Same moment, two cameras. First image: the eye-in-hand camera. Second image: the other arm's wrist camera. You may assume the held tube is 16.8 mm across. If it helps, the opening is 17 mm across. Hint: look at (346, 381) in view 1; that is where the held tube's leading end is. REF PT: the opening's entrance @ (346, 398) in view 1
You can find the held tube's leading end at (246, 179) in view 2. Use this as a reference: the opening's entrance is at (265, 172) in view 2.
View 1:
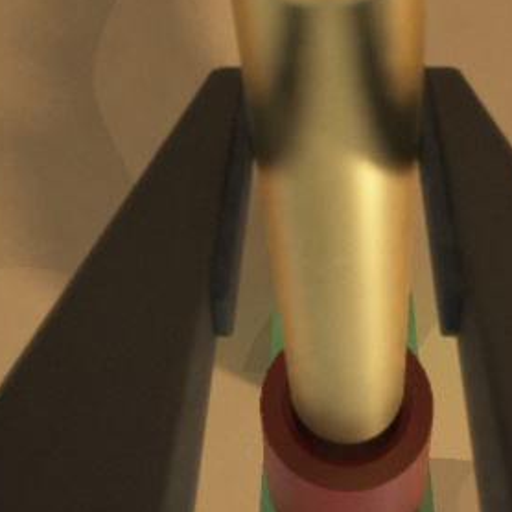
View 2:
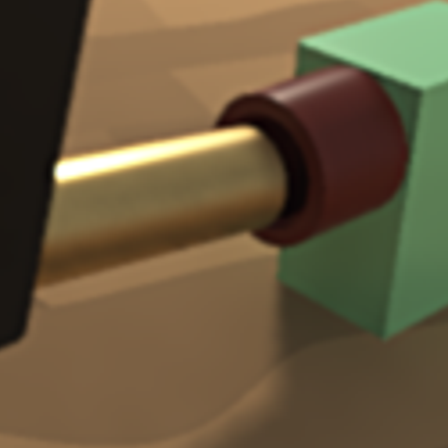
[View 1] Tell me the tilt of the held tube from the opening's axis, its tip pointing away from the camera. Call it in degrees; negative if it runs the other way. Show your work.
Tip at (346, 381)
50 mm back along its center line: (337, 175)
If it were straight, that would be at (348, 126)
The difference has a component of 45.0 px towards the camera
At about 6.33 px/mm, that's 45.0 / 6.33 = 7.1 mm
Its rear end leans asin(7.1 / 50) = 8° that way, so its tip points away from the camera
Answer: 8
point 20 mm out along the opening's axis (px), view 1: (347, 315)
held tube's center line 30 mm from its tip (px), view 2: (104, 211)
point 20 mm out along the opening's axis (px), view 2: (173, 207)
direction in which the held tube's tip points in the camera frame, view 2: [0.72, -0.23, 0.66]
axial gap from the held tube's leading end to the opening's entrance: 4.4 mm
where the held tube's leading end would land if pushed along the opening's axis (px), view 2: (265, 171)
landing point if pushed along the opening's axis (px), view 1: (346, 398)
